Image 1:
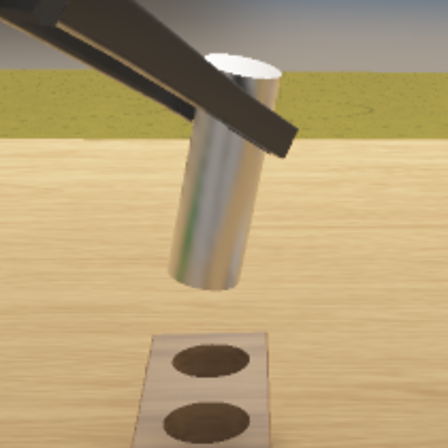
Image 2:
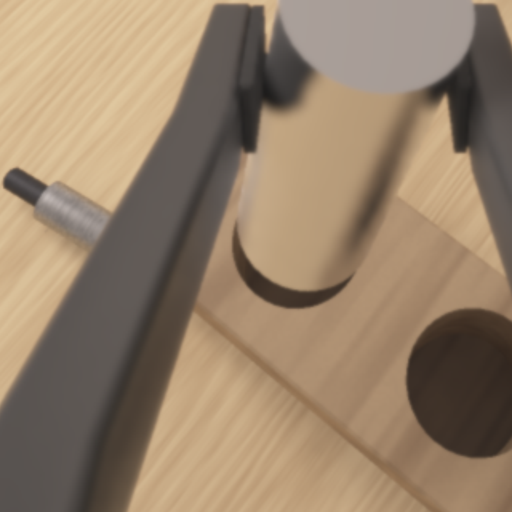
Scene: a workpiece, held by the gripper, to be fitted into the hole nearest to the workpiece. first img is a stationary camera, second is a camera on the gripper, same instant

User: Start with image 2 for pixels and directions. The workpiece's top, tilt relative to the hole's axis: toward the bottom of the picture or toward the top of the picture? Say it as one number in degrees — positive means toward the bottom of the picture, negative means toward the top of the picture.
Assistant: -8
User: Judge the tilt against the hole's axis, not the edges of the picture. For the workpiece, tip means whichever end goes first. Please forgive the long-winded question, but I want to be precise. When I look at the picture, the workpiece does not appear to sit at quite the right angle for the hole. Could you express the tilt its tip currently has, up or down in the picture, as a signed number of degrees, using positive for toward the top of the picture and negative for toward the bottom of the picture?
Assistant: -8°
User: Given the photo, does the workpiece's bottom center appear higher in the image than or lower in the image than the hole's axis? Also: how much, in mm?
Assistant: lower, 3.9 mm
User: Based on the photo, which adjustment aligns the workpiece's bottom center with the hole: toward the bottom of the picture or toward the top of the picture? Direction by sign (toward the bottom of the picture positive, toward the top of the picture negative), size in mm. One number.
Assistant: -3.9
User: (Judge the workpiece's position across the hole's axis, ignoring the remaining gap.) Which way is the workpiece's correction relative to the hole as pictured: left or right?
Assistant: Left
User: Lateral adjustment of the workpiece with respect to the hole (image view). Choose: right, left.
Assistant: Left
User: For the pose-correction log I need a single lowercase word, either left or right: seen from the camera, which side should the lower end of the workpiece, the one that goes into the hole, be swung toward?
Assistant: right
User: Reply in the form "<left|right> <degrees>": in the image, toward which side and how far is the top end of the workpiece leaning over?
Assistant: right 9
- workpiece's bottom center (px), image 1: [203, 274]
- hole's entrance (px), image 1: [211, 360]
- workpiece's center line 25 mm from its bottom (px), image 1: [217, 201]
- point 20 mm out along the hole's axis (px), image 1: [209, 304]
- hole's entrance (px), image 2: [297, 240]
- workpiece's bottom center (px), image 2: [306, 221]
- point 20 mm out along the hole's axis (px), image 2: [292, 215]
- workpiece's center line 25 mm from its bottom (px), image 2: [327, 158]
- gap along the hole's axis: 32.2 mm
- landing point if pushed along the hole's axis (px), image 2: [313, 261]
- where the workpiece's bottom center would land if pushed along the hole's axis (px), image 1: [206, 366]
